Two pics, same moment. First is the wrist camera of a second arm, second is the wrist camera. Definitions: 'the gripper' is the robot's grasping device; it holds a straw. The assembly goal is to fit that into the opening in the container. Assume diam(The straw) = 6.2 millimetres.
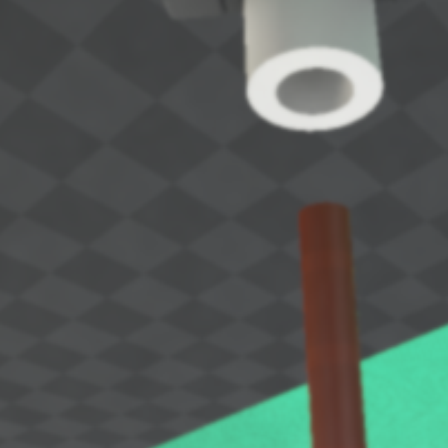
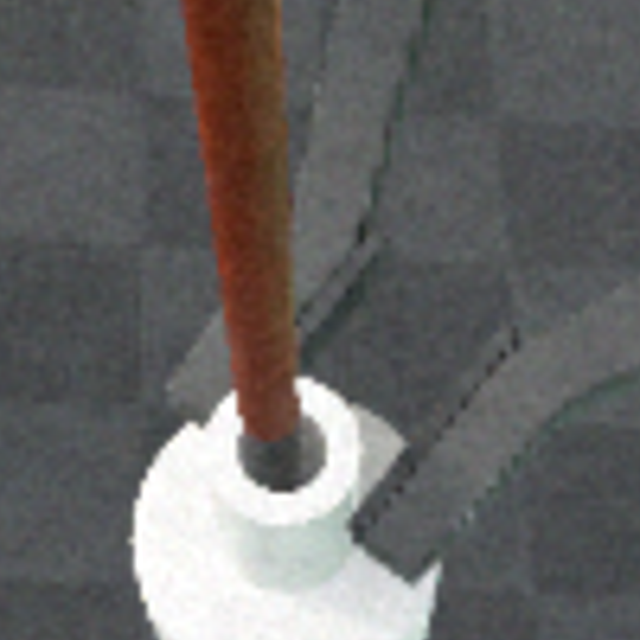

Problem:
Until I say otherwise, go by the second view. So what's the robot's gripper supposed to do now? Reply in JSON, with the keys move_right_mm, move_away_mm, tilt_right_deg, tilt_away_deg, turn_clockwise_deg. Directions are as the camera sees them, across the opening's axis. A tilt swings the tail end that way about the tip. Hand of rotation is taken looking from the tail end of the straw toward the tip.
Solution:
{"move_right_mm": 1.1, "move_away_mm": 1.2, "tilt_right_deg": 0, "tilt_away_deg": 0, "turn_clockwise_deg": 0}
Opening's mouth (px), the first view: (315, 92)
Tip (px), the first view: (323, 213)
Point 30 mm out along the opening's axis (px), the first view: (331, 320)
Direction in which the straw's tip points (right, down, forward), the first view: [-0.07, -0.96, 0.27]
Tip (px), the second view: (269, 412)
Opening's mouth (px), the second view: (282, 449)
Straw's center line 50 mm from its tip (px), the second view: (249, 195)
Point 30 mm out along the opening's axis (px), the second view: (275, 349)
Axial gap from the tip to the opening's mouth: 16.0 mm
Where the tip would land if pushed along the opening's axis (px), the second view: (273, 460)
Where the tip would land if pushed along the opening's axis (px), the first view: (316, 100)

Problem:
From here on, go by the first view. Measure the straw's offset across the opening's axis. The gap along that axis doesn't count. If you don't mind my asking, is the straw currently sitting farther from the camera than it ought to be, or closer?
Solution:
farther

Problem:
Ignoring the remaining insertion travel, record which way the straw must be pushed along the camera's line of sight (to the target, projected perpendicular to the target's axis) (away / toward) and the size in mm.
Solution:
Toward, 1.6 mm
